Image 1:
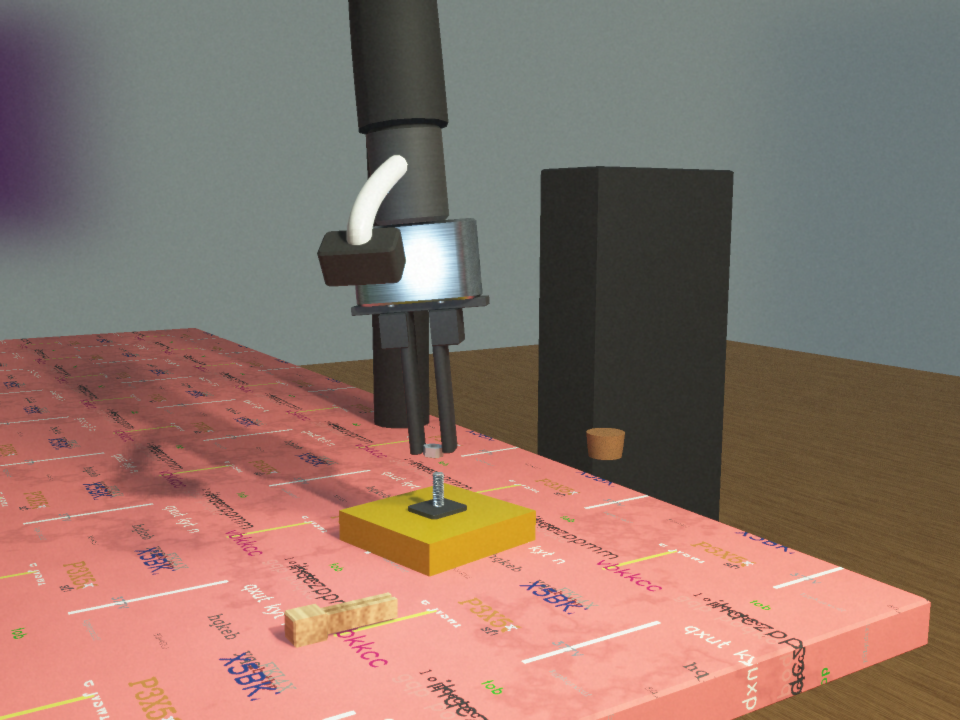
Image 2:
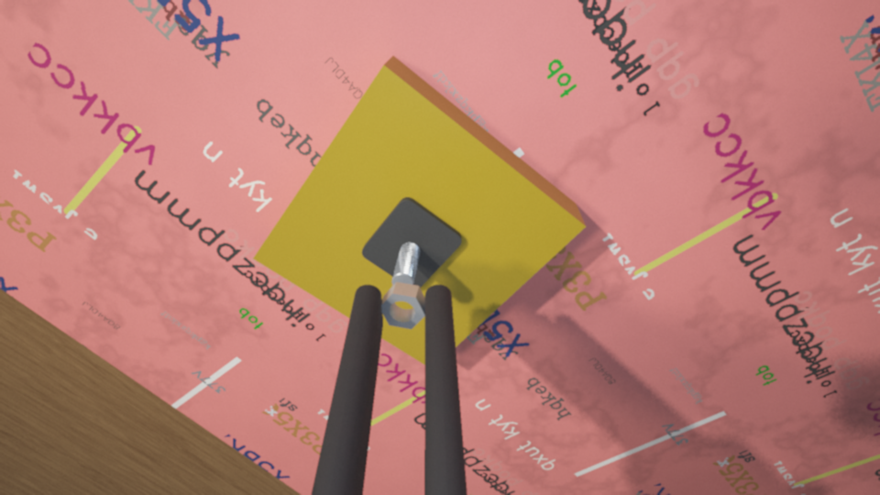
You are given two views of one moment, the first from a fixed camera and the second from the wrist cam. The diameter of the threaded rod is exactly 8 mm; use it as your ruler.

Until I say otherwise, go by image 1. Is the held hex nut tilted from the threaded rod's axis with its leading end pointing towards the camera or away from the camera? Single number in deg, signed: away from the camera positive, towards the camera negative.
+1

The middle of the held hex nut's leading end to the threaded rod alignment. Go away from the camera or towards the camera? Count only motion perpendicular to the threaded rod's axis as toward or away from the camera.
away

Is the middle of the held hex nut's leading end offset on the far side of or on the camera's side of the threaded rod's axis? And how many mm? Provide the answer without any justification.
camera's side, 2 mm

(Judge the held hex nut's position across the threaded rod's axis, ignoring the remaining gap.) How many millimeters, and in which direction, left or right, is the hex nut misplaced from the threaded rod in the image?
3 mm, left

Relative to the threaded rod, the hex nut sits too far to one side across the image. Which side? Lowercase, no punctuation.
left

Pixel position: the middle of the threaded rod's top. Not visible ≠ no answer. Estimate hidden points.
(438, 473)

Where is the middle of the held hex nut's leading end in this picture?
(433, 455)

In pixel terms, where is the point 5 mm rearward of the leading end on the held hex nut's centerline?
(433, 448)

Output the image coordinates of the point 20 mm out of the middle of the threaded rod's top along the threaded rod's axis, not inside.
(438, 444)

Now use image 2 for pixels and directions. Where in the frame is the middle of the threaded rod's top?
(402, 282)

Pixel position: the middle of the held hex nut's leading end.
(405, 299)

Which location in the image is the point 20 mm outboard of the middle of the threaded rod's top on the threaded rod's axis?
(394, 317)

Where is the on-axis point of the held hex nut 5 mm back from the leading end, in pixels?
(403, 308)

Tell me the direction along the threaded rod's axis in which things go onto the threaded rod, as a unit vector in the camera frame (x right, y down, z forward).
[0.07, -0.50, 0.87]

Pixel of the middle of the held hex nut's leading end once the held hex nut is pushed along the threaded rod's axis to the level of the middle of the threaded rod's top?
(410, 277)

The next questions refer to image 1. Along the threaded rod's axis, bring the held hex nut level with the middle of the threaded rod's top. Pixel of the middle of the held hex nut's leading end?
(433, 473)
